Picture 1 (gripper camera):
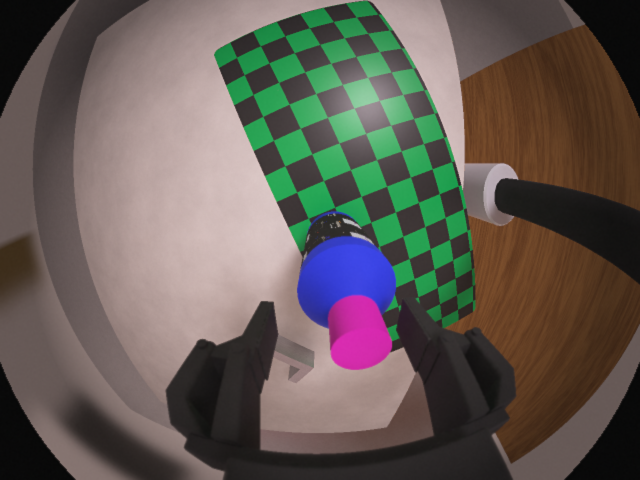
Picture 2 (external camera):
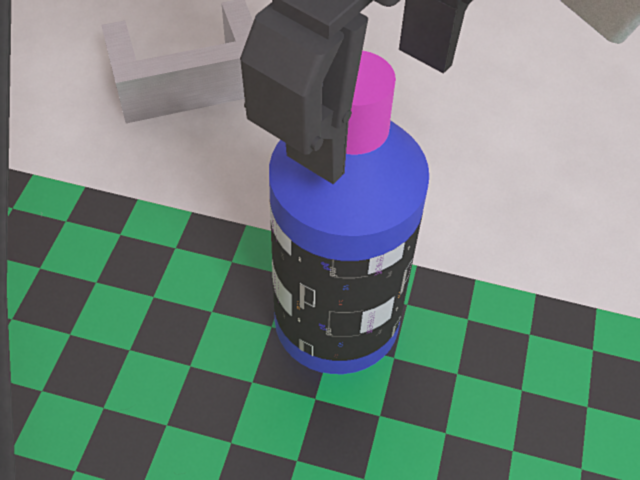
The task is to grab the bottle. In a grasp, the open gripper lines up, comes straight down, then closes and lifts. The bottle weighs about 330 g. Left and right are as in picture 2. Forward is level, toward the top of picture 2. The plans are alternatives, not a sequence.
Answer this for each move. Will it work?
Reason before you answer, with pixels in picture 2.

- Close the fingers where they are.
Open fingertips: (321, 158) and (420, 62)
Their height above the table: 154 mm
Way in: clear.
The fingers overlap it by 21 mm from their tips.
Width at the pads: 28 mm
Once gripped, the pads press on it head-on.
Weight: about 330 g
Center of mass: (343, 240), 4 mm horizontally from the middle of where it's gripped
The pads can hold that.
Answer: Yes

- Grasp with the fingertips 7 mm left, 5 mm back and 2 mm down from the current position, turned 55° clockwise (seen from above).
Open fingertips: (270, 116) and (440, 126)
Their height above the table: 152 mm
Way in: clear.
The fingers overlap it by 23 mm from their tips.
Width at the pads: 27 mm
Once gripped, the pads press on it head-on.
Weight: about 330 g
Center of mass: (343, 240), 1 mm horizontally from the middle of where it's gripped
The pads can hold that.
Answer: Yes
